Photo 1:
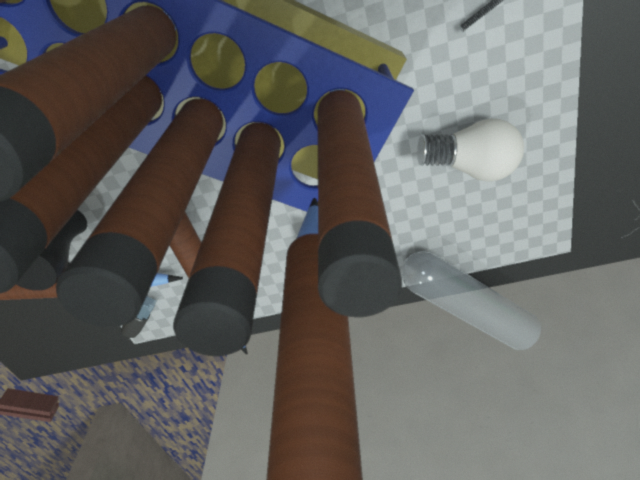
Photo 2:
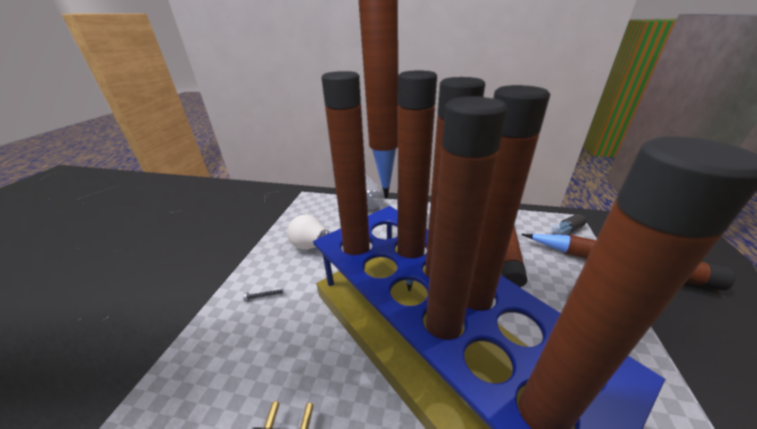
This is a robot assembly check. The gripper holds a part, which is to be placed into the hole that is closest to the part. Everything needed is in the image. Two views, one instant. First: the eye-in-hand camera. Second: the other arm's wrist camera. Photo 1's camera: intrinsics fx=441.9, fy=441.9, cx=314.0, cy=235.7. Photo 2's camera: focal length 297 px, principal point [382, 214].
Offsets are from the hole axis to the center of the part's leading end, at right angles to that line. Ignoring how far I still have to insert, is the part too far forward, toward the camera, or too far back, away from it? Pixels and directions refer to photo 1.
It's too far back.
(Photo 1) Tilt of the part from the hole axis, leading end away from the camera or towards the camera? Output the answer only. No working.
Away
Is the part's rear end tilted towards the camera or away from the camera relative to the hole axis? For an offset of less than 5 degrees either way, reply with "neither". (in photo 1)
neither
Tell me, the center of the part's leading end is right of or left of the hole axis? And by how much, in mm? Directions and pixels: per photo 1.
0.0 mm
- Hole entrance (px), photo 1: [314, 168]
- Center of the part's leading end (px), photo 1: [314, 199]
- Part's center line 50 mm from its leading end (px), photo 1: [314, 279]
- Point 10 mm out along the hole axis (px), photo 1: [314, 178]
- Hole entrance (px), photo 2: [386, 229]
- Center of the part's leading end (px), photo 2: [386, 198]
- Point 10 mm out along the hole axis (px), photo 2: [385, 217]
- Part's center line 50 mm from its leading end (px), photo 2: [383, 125]
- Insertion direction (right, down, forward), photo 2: [0.02, 0.83, 0.56]
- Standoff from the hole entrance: 25.2 mm
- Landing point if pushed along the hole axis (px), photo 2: [387, 228]
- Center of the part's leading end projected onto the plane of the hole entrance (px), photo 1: [314, 170]
